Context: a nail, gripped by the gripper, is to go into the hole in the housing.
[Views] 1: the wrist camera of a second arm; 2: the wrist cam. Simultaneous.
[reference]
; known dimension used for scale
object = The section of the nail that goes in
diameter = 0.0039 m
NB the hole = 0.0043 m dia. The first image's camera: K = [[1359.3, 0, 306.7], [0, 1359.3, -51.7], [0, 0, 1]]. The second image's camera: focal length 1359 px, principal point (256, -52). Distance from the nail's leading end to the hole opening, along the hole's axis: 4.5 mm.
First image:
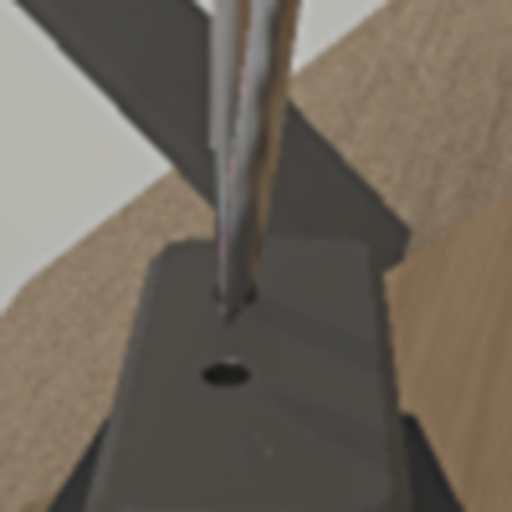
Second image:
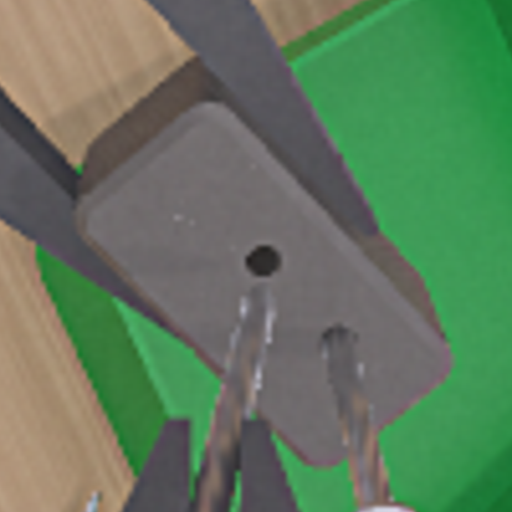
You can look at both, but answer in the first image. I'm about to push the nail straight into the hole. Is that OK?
Not yet. Tilt the nail's tail end 7.9 deg left and 6.4 deg to the far side, pivoting on its tip. Then push it straight in.
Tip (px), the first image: (229, 324)
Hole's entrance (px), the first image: (226, 372)
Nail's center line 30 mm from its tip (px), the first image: (275, 14)
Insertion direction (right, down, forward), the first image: [0.00, 0.98, 0.22]
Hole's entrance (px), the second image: (263, 262)
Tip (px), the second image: (264, 281)
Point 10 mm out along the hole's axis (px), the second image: (268, 299)
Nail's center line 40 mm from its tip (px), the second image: (217, 477)
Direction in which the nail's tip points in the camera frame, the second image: [0.12, -0.24, 0.96]
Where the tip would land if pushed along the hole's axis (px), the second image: (262, 265)
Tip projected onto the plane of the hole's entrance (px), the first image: (230, 370)
